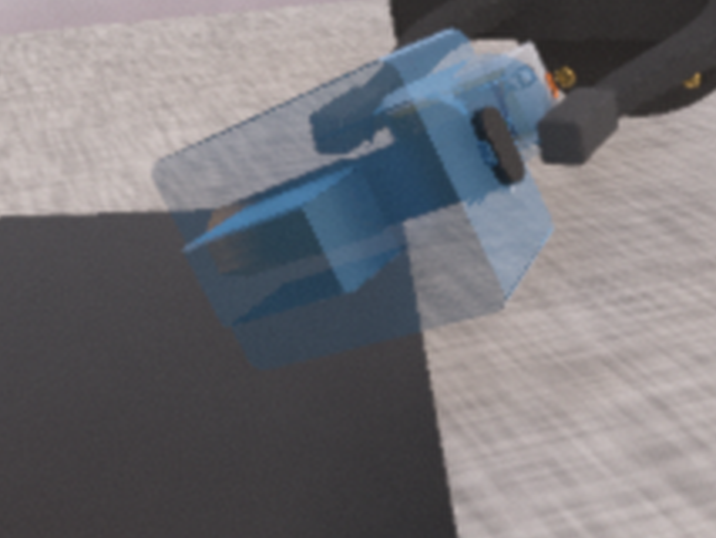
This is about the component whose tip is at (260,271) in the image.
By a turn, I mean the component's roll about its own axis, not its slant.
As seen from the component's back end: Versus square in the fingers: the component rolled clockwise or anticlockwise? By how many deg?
20° clockwise

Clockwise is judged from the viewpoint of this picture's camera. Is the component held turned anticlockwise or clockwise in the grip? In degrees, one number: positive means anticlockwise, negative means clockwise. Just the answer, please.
20

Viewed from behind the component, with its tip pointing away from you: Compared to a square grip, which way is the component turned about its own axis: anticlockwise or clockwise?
clockwise

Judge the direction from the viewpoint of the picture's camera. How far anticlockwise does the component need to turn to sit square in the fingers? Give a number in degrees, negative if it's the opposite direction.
-20

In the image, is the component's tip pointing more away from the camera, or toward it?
toward
